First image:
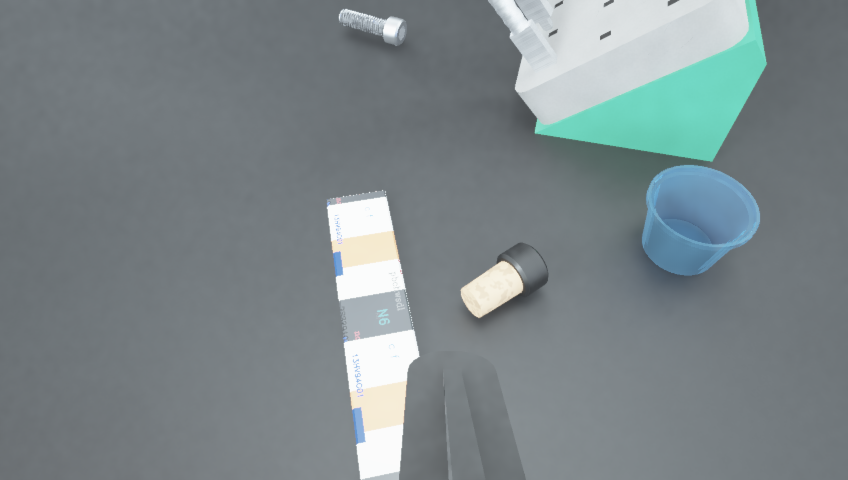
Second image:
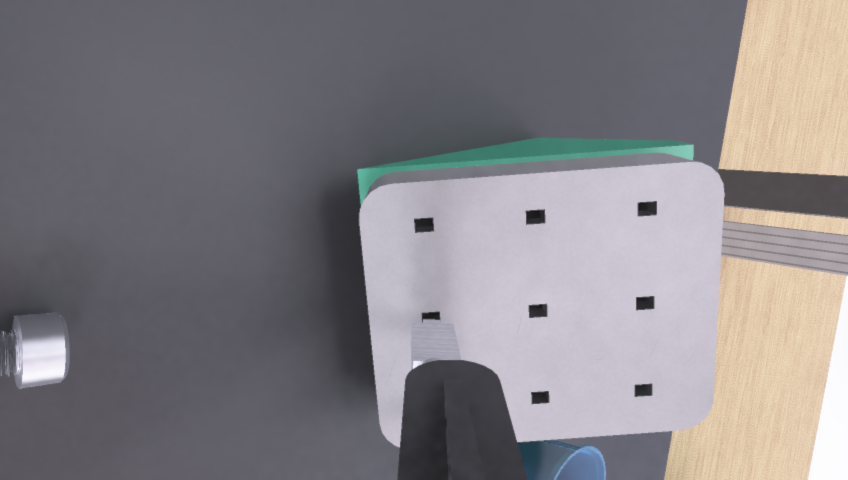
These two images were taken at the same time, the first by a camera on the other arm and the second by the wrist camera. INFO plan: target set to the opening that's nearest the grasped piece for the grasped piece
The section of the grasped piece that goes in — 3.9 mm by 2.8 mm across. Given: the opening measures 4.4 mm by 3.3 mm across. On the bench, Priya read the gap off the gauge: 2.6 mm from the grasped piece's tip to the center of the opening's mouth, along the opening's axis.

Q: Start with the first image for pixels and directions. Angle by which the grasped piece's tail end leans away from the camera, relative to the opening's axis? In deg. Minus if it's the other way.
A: -1
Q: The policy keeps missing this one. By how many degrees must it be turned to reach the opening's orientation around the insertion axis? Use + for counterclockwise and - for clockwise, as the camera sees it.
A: 7°
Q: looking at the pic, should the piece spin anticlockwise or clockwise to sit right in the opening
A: anticlockwise
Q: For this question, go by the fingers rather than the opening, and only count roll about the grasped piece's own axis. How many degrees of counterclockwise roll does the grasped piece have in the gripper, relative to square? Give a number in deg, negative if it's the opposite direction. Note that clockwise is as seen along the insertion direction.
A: -3
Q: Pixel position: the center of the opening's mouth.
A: (553, 32)
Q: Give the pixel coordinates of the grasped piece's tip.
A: (549, 28)
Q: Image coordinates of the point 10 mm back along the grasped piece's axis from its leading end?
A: (537, 9)
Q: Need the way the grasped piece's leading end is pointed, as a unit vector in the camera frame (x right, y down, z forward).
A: [0.62, 0.58, 0.52]
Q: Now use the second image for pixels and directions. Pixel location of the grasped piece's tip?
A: (430, 323)
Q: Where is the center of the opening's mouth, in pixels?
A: (431, 318)
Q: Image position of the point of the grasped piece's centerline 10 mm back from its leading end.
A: (433, 341)
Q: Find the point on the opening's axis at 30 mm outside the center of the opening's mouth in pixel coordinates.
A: (435, 378)
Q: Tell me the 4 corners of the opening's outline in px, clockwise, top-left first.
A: (421, 312), (439, 311), (440, 324), (422, 325)
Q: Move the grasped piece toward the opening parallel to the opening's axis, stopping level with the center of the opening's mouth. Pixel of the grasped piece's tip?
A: (430, 319)
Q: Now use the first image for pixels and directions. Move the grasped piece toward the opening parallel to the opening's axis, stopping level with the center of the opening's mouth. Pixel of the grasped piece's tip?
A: (552, 33)
